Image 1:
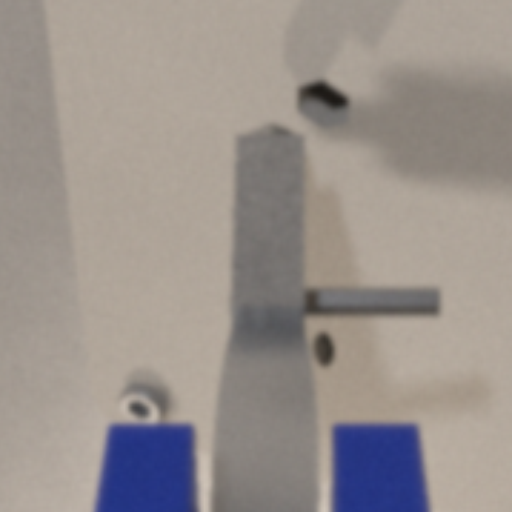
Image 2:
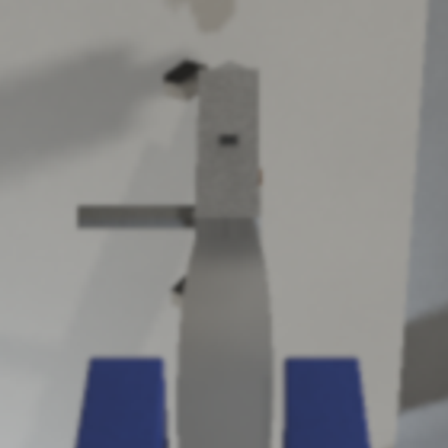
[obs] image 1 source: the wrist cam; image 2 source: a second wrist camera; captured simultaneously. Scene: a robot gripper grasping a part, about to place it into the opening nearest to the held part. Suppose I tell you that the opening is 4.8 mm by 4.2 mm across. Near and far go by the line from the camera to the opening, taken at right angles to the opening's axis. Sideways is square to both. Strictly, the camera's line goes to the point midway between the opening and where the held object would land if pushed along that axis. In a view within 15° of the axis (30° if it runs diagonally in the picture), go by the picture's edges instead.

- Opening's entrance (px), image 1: (323, 104)
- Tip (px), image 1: (271, 140)
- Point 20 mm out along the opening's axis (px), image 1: (234, 272)
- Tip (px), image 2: (230, 76)
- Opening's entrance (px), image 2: (186, 80)
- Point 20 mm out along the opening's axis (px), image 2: (258, 227)
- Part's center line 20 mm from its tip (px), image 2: (228, 234)
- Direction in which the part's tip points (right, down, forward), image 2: [0.00, -0.73, 0.68]
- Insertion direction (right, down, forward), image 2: [-0.32, -0.70, 0.64]
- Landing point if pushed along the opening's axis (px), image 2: (219, 55)
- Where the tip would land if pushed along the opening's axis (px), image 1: (284, 116)
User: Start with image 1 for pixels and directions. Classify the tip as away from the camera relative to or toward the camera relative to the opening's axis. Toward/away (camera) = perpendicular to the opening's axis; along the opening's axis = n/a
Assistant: Away
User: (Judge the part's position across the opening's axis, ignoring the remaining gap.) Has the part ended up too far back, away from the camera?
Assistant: Yes
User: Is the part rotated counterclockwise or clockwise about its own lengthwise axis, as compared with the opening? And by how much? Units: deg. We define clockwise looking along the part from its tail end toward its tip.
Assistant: 0.6 degrees clockwise
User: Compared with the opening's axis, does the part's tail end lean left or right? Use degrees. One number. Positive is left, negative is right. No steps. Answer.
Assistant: -17.4
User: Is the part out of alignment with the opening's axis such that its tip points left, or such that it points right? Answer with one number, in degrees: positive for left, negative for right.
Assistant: 17.4
